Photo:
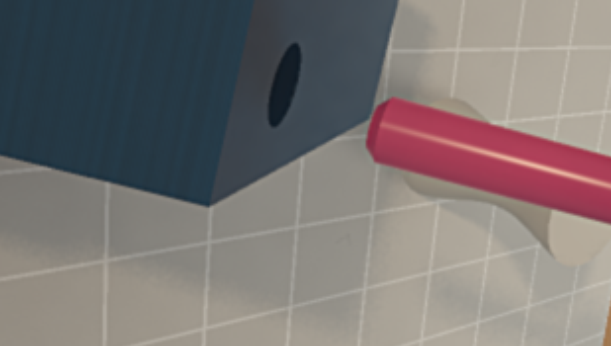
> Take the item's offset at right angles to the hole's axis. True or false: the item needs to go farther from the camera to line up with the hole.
True
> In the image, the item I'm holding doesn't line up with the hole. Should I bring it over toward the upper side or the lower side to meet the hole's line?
upper
